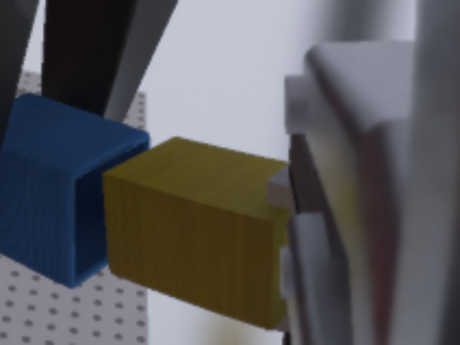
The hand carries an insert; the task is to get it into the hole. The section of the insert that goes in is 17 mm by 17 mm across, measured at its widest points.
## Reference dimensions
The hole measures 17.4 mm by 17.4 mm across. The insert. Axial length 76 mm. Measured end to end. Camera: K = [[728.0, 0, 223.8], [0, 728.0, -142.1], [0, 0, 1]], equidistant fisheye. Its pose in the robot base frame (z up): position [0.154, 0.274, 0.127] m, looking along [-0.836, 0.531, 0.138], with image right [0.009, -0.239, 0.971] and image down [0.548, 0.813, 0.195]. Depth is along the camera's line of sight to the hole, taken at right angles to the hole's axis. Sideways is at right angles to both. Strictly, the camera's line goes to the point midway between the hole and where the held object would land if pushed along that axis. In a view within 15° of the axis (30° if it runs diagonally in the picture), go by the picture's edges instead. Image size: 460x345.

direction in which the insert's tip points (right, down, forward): [-0.85, 0.00, 0.52]
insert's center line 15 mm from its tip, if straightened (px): (228, 233)
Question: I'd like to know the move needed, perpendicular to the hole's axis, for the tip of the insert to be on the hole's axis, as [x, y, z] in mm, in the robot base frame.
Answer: [2.3, 1.2, -0.7]
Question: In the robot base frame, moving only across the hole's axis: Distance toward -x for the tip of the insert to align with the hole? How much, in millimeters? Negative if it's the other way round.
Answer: -2.3
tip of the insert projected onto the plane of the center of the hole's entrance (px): (118, 194)
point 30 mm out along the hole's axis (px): (294, 273)
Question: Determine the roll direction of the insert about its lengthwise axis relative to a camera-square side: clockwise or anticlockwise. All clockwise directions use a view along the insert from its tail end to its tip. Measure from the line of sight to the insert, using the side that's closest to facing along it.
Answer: anticlockwise
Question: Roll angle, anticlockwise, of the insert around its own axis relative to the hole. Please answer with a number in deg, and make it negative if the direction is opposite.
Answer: 1
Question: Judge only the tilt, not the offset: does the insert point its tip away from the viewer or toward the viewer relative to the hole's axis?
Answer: away
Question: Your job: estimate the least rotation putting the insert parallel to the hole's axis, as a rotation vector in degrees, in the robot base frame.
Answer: [-5, -2, 2]
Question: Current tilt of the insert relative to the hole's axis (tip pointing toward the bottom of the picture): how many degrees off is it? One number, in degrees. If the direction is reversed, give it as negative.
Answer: 2
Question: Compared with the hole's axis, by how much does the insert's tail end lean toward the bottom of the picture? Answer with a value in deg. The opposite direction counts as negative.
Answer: -2
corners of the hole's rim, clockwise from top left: (76, 181), (146, 142), (142, 234), (77, 279)
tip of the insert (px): (140, 202)
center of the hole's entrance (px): (112, 210)
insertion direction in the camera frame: [-0.88, -0.08, 0.46]
